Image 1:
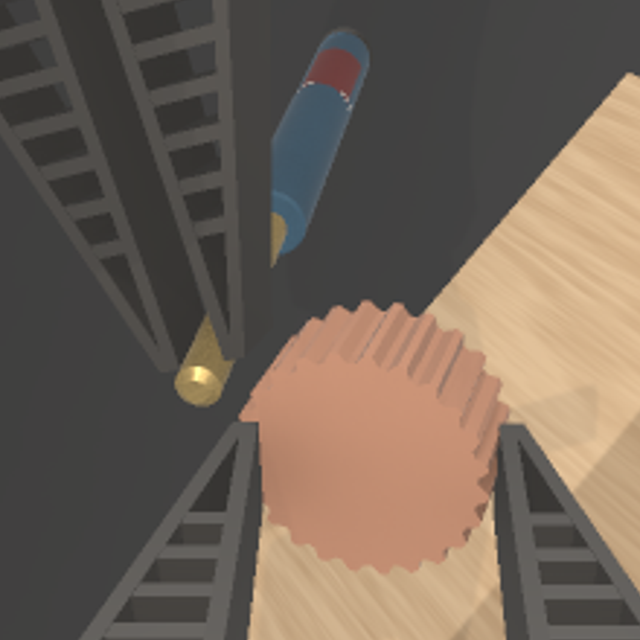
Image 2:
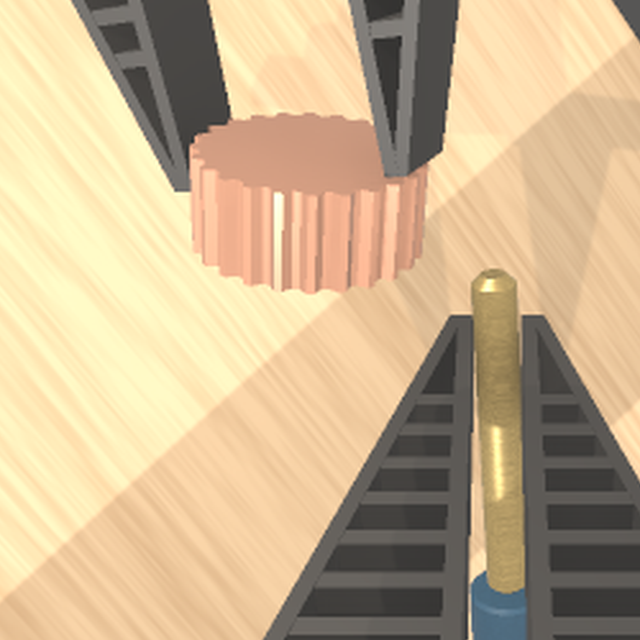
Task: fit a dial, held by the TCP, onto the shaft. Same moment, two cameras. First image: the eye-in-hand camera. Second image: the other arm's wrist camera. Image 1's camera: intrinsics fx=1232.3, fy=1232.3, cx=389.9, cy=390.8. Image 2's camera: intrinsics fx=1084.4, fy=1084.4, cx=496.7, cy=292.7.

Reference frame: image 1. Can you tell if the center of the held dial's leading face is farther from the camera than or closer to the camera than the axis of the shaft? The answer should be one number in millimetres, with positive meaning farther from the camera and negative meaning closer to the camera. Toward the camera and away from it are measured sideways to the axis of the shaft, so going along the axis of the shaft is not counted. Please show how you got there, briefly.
Image 1: leading end at [389, 411], shaft at [195, 392]
Image 2: leading end at [309, 241], shaft at [493, 273]
Let g be the gap along the axis, d the offset away from image 1's camera, and s the offset to the right in image 1
s ≈ 26.2 mm
In image 1 it looks -7.9 mm out along the axis: 0.6 g + 0.8 d - 0.1 s = -7.9
In image 2 it looks 6.1 mm out along the axis: 0.93 g + 0.3 d + 0.21 s = 6.1
Solving: g = 3.7 mm, d = -9.3 mm
Answer: -9.3
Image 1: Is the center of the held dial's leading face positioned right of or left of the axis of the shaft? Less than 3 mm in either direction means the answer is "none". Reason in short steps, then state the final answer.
Leading end at [389, 411], shaft at [195, 392]
Gap along the axis ≈ 3.5 mm
Pushed straight on, it lands at [392, 397]
Its miss has a component of 189.0 px right
Scale that way ≈ 7.21 px/mm
Offset = 189.0 / 7.21 = 26.2 mm
Answer: right
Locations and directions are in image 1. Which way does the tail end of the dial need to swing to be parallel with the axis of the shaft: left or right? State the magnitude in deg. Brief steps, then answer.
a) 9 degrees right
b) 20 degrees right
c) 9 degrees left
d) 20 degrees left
Leading end at [389, 411]
10 mm back along its center line: [368, 451]
If it were straight, that would be at [381, 455]
The difference has a component of 12.6 px left
At about 7.75 px/mm, that's 12.6 / 7.75 = 1.6 mm
Its tail end leans asin(1.6 / 10) = 9° that way, so its leading end points right
Answer: a
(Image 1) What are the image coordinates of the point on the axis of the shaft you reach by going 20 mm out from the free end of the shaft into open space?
[157, 478]
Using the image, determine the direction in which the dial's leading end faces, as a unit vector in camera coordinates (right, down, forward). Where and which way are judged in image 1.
[0.27, -0.50, 0.82]
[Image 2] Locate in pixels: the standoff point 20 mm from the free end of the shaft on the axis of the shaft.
[486, 135]
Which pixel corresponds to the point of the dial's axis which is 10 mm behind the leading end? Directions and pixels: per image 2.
[310, 177]
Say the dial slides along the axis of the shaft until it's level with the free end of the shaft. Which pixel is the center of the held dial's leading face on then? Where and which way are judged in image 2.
[312, 263]
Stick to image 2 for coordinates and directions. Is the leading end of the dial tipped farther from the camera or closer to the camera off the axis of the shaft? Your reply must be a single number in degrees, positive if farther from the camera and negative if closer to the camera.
5
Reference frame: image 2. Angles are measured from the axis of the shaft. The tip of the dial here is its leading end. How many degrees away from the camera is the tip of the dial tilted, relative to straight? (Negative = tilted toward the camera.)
5°
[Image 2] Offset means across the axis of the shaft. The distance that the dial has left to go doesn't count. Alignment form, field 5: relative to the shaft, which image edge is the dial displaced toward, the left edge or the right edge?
Left edge
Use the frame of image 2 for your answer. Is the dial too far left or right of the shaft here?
left
